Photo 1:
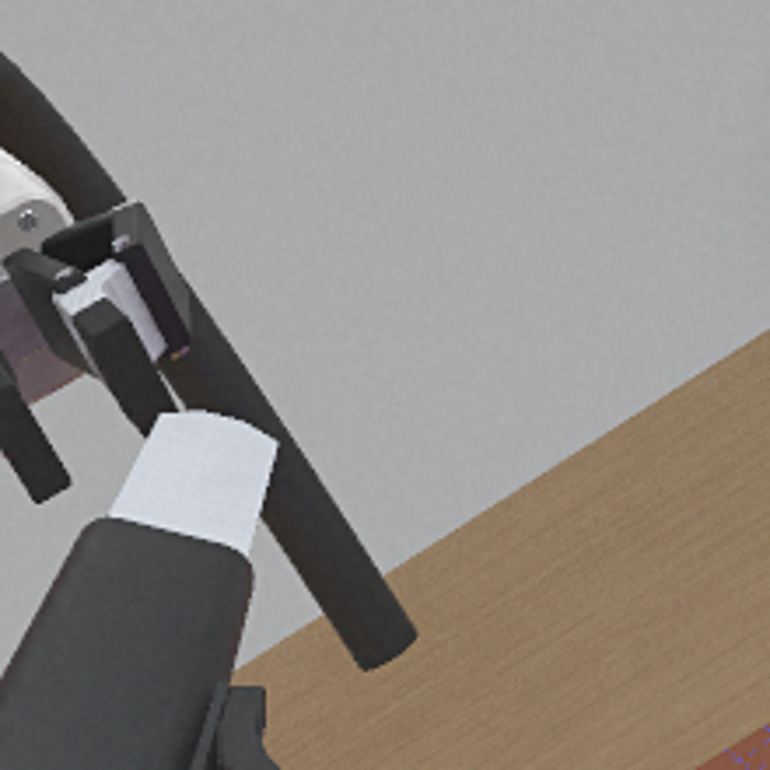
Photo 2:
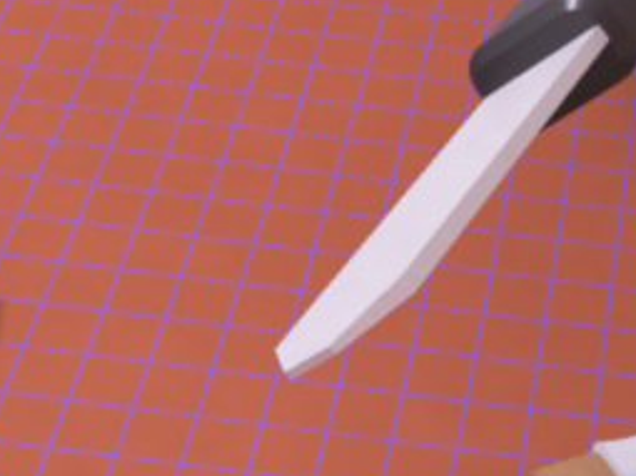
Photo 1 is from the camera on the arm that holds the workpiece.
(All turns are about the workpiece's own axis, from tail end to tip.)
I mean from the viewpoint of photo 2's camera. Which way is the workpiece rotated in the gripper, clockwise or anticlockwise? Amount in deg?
14° anticlockwise
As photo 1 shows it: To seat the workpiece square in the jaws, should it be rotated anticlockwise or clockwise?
anticlockwise
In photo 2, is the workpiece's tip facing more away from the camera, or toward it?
toward
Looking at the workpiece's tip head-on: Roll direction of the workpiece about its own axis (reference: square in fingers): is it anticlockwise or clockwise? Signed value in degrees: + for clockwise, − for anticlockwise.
-14
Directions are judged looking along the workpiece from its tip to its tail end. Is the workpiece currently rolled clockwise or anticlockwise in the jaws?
anticlockwise
